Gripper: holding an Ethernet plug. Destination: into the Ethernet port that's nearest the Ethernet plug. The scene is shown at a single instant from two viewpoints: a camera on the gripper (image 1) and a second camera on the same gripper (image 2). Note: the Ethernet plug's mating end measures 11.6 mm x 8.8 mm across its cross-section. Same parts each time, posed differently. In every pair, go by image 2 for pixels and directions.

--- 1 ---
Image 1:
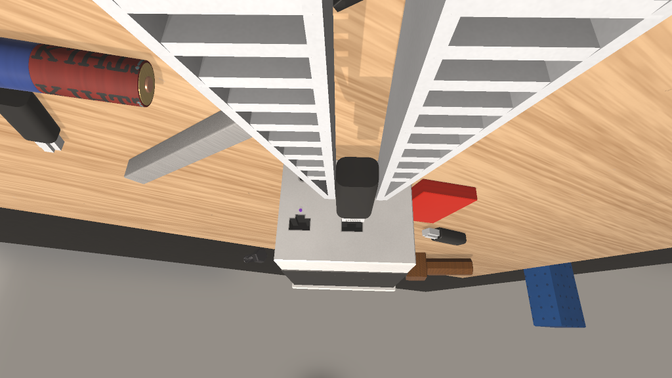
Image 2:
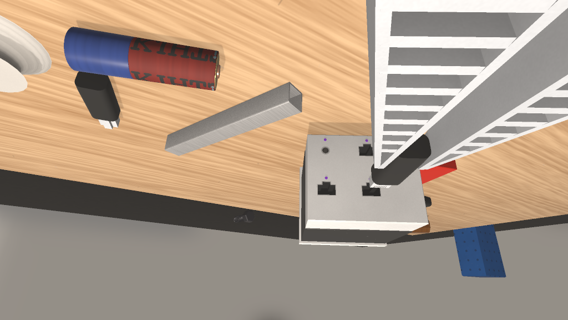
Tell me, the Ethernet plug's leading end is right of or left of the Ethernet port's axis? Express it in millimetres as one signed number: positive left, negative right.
0.0
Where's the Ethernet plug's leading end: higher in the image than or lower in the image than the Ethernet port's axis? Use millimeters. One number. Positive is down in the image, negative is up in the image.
0.2
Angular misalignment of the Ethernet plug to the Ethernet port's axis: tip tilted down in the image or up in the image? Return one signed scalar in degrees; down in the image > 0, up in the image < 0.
0
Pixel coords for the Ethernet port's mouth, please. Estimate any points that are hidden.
(371,190)

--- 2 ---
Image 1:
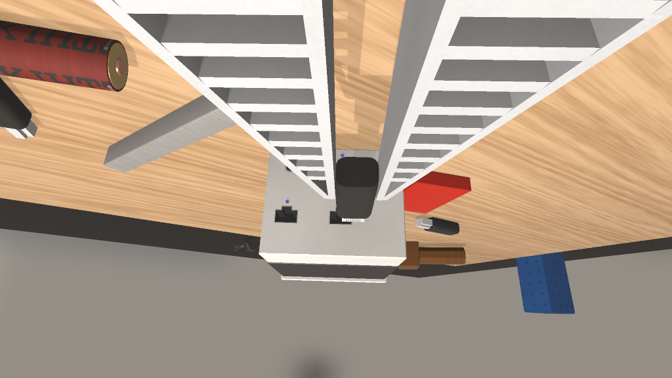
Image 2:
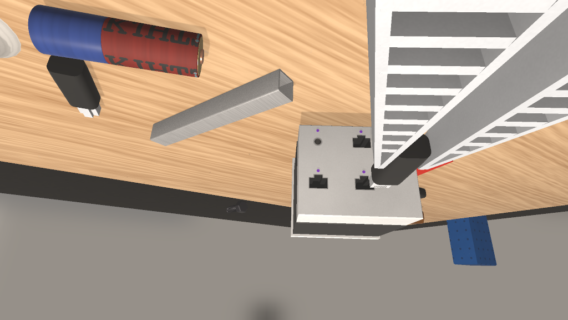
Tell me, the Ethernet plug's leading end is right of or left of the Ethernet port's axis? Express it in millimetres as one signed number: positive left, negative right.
-6.4
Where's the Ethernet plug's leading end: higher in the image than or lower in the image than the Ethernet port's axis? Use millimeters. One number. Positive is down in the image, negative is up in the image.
1.5
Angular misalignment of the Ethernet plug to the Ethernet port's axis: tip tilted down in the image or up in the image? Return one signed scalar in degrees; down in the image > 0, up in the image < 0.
2
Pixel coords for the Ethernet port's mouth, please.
(364,184)
